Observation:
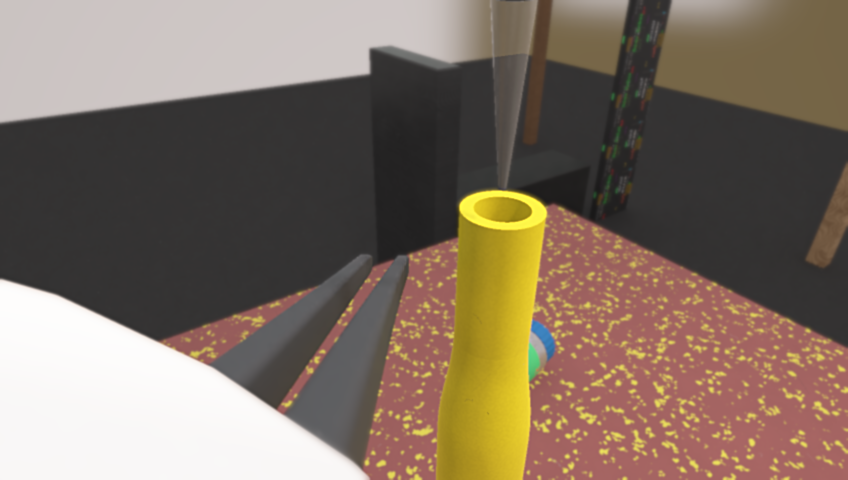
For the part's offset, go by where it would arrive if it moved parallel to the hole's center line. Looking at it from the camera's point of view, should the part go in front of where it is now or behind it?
behind
